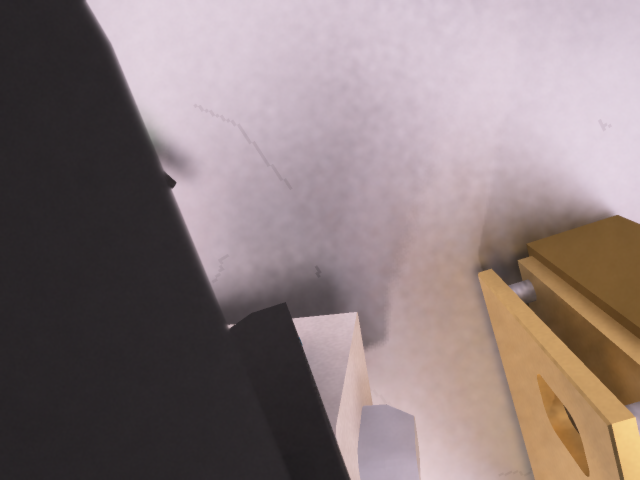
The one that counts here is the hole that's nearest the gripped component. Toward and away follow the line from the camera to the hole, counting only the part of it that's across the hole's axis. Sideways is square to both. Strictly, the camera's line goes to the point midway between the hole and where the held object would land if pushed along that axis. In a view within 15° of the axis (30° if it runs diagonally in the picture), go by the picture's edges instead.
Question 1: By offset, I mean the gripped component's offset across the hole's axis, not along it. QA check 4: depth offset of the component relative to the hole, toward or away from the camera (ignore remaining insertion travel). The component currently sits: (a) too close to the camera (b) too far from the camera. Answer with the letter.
b

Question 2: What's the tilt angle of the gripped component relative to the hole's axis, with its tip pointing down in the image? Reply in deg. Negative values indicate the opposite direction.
12

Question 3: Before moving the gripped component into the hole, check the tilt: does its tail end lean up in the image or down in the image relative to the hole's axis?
Up

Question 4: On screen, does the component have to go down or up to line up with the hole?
Down

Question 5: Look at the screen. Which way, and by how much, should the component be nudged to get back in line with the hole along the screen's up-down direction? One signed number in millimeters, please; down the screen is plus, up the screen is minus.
+2.1 mm
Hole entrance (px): (561, 422)
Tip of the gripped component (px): (417, 450)
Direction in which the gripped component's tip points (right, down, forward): [0.98, -0.12, -0.18]
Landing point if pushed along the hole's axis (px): (552, 411)
